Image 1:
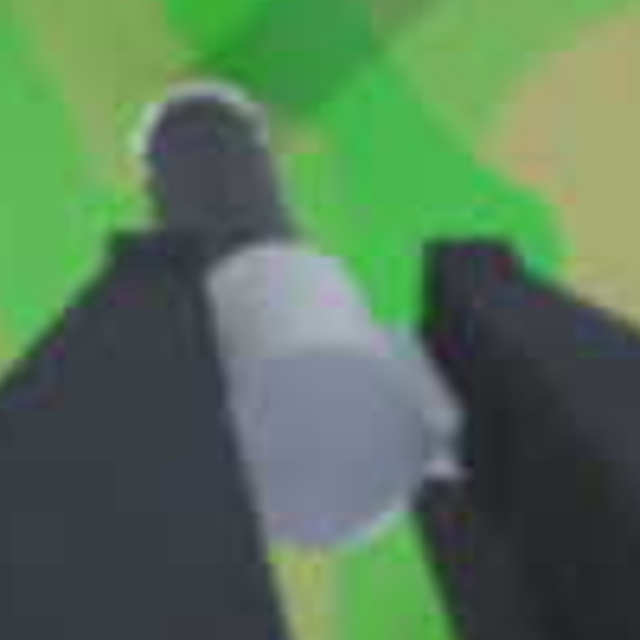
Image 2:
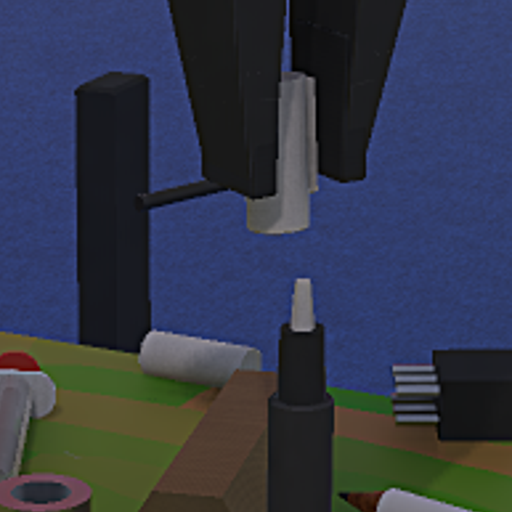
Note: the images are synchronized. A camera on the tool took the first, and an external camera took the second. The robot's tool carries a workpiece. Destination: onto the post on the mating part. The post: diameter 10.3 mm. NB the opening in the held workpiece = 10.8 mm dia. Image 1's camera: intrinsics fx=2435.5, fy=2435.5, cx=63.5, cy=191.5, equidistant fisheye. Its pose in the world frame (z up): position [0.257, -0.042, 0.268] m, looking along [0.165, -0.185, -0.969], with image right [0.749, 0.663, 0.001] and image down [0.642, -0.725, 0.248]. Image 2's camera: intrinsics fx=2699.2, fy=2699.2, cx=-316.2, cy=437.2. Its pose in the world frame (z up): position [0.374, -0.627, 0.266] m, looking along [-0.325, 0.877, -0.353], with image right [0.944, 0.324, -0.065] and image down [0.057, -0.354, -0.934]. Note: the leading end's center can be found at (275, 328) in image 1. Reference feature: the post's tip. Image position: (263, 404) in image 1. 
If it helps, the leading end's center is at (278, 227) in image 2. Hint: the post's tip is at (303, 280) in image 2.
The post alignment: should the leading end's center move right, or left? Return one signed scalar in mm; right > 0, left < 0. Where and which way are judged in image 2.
5
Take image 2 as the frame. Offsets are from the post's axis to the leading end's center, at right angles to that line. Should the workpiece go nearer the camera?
Yes
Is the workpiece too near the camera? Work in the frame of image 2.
No
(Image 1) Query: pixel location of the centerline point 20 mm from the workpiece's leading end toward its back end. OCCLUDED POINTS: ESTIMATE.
(301, 398)
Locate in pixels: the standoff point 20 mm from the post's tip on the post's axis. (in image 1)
(286, 499)
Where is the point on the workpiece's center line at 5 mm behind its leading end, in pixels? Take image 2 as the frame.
(277, 204)
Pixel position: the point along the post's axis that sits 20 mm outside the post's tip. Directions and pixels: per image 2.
(304, 188)
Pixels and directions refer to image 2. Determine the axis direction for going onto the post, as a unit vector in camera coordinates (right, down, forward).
[0.06, 0.93, 0.35]
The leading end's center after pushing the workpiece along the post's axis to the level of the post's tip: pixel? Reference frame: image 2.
(277, 269)
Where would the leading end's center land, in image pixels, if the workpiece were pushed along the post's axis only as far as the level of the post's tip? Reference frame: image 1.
(265, 292)
